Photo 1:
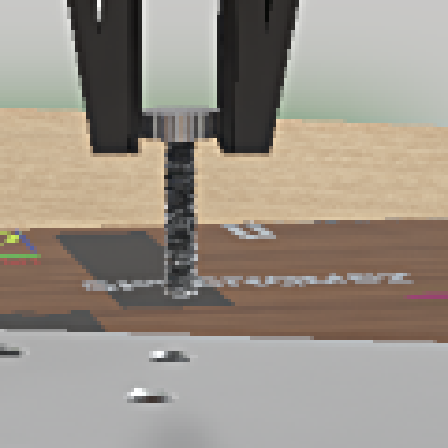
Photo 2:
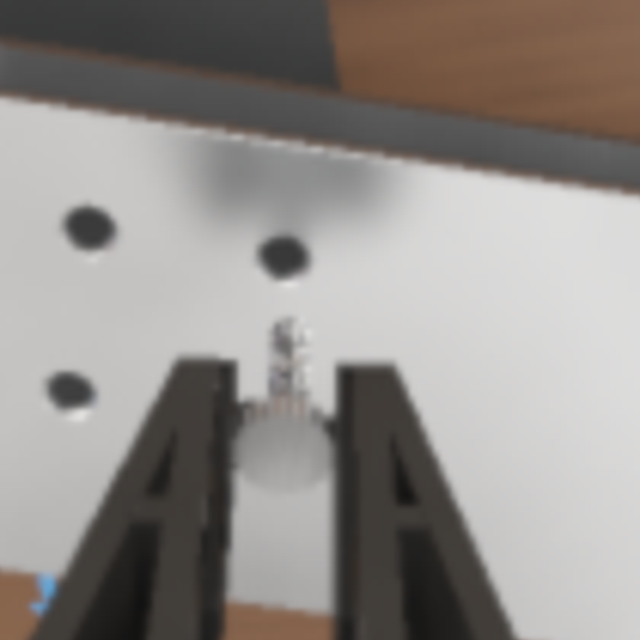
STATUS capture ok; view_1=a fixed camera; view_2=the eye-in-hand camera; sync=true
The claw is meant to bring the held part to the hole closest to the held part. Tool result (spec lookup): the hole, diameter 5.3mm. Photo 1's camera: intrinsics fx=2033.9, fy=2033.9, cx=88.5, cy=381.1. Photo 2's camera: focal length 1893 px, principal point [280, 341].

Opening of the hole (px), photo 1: [170, 356]
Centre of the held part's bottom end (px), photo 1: [180, 293]
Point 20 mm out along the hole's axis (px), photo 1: [172, 193]
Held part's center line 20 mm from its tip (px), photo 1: [179, 125]
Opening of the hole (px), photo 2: [283, 261]
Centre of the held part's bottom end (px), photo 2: [290, 332]
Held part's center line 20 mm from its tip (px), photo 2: [284, 443]
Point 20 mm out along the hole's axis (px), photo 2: [279, 361]
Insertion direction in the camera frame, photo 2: [0.02, -0.52, 0.85]
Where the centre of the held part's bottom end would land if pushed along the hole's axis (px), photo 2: [292, 291]
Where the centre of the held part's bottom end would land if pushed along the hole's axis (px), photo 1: [180, 363]
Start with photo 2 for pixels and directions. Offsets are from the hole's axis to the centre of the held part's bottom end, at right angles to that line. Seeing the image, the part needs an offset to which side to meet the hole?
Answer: The left
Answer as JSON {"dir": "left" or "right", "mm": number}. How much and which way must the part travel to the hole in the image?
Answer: {"dir": "left", "mm": 1.1}
